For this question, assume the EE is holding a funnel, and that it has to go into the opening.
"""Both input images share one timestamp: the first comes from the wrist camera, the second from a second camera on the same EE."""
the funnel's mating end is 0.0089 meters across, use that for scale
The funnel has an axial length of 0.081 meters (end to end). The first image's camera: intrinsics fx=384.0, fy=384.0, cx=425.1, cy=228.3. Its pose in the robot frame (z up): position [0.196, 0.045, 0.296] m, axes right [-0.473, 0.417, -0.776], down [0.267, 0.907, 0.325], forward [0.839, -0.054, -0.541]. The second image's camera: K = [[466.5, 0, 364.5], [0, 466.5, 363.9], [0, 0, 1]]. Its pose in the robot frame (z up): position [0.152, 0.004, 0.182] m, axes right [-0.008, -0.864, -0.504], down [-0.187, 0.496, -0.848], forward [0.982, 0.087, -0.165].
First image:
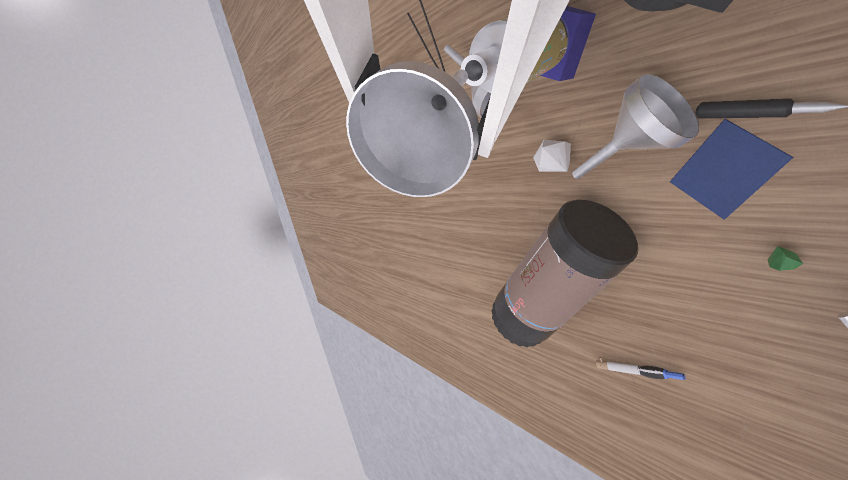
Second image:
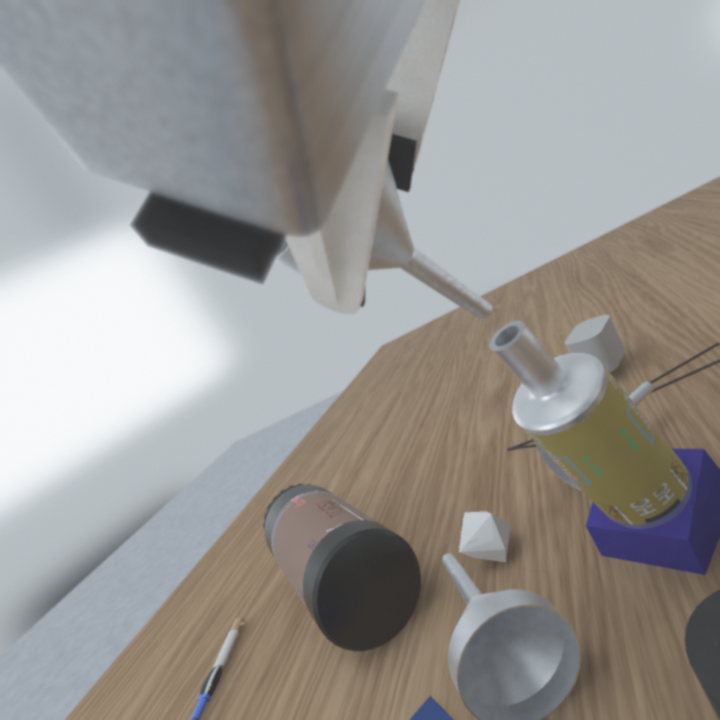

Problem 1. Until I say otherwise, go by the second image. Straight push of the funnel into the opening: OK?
Not yet. Swing the funnel's back end 11 deg right and 9 deg to the far side, pivoting on its tip. Then guide it straight in.
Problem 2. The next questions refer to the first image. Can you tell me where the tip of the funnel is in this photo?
(461, 76)
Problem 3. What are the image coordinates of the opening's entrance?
(473, 70)
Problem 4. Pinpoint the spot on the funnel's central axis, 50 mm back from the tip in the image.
(432, 109)
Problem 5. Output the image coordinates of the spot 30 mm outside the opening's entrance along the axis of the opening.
(446, 82)
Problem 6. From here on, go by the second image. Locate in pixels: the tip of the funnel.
(485, 312)
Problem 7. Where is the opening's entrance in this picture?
(506, 335)
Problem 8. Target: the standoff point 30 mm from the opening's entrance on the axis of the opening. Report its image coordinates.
(460, 283)
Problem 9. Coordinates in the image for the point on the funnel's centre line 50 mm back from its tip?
(386, 243)
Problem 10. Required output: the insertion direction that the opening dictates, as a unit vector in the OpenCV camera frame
[0.69, 0.64, 0.33]
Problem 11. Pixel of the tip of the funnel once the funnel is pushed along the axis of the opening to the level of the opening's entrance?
(506, 335)
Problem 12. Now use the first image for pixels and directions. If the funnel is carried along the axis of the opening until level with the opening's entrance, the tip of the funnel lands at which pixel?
(473, 71)
